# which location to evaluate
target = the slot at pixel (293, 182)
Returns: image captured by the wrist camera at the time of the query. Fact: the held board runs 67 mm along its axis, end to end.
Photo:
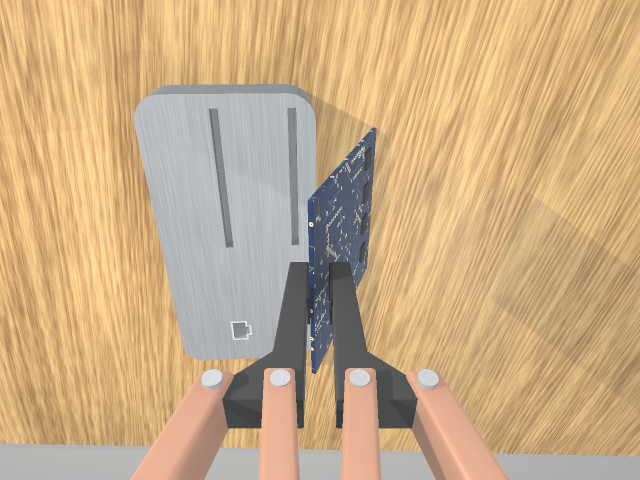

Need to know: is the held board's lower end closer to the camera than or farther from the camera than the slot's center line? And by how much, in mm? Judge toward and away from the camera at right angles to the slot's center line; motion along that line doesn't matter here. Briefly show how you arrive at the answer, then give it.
Leading end at [369, 204], slot at [293, 182]
Gap along the axis ≈ 23.1 mm
Pushed straight in, it lands at [360, 183]
Its miss has a component of 18.0 px farther from the camera
Scale that way ≈ 1.93 px/mm
Offset = 18.0 / 1.93 = 9.3 mm
Final answer: Farther, 9.3 mm

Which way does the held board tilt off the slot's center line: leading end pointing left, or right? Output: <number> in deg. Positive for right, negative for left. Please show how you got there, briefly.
Leading end at [369, 204]
50 mm back along its center line: [331, 268]
If it were straight, that would be at [398, 270]
The difference has a component of 64.5 px left
At about 3.0 px/mm, that's 64.5 / 3.0 = 21.5 mm
Its tail end leans asin(21.5 / 50) = 25° that way, so its leading end points right
Final answer: 25

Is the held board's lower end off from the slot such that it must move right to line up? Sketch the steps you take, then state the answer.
Leading end at [369, 204], slot at [293, 182]
Gap along the axis ≈ 23.1 mm
Pushed straight in, it lands at [360, 183]
Its miss has a component of 64.5 px right
Scale that way ≈ 2.1 px/mm
Offset = 64.5 / 2.1 = 30.7 mm
Final answer: No

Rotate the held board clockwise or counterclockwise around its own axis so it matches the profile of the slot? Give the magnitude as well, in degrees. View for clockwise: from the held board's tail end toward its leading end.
Clockwise, 1°

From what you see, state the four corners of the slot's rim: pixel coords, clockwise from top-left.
[287, 107], [296, 107], [298, 245], [291, 245]

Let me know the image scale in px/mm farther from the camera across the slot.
2.0

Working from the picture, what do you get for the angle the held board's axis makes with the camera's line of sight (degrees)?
30°

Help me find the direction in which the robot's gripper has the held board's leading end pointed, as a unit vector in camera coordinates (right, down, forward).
[0.36, -0.50, 0.79]

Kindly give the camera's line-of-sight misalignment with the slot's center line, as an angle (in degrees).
23°

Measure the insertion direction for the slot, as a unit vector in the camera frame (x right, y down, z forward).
[-0.09, -0.51, 0.86]
